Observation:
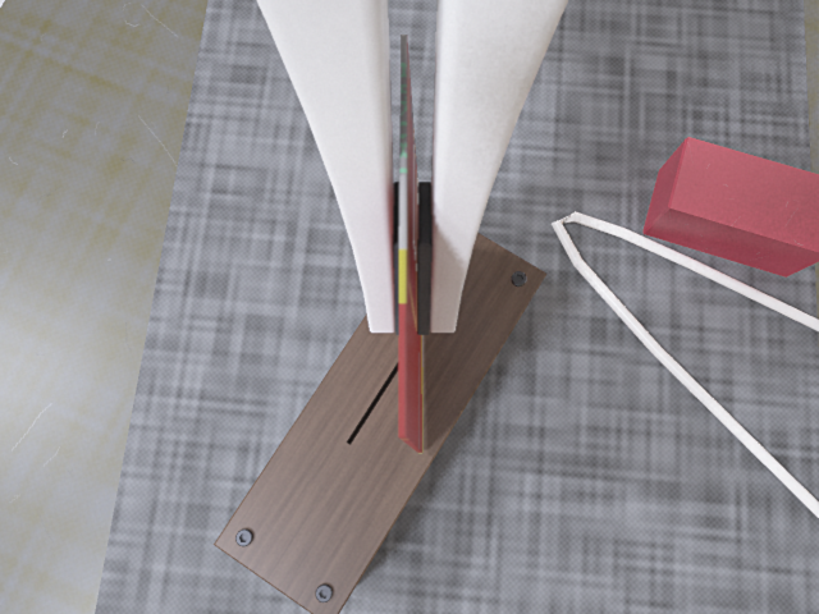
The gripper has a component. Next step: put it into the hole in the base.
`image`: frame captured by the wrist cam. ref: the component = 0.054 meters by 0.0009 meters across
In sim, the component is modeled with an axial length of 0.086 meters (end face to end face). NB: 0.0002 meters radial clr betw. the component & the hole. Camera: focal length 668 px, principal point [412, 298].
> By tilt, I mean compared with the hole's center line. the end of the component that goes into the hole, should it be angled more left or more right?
left
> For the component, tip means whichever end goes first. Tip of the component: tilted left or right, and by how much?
Right by 2°
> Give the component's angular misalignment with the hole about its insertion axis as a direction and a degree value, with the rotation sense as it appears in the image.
anticlockwise 32 deg
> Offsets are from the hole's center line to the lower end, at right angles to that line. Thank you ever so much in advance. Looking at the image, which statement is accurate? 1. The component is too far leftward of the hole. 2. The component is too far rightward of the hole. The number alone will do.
2
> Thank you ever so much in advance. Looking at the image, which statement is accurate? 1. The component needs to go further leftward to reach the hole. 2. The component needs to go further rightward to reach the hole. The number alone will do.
1
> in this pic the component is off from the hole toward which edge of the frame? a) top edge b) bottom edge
a
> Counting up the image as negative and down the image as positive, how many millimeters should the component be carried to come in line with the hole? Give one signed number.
+1.6 mm
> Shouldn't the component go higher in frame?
No
